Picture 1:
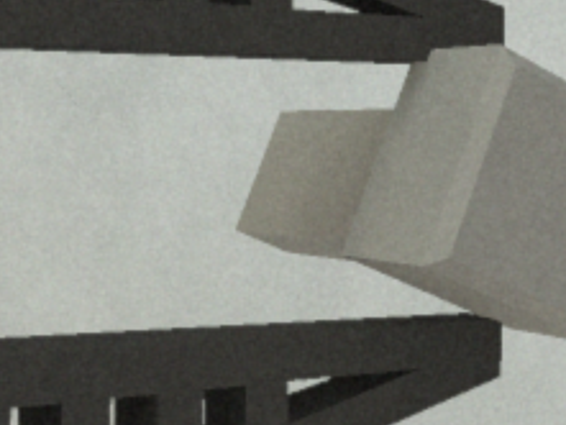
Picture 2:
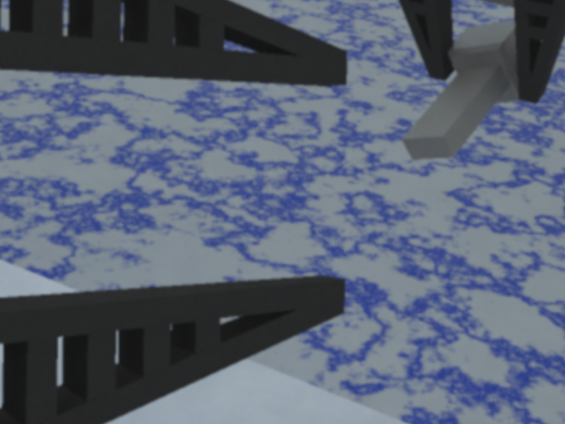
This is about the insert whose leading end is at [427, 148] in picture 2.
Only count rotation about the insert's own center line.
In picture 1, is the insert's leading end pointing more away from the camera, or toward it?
Away
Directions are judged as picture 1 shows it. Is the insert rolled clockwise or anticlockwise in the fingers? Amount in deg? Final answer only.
22° clockwise
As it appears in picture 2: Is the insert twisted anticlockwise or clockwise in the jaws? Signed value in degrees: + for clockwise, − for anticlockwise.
-22
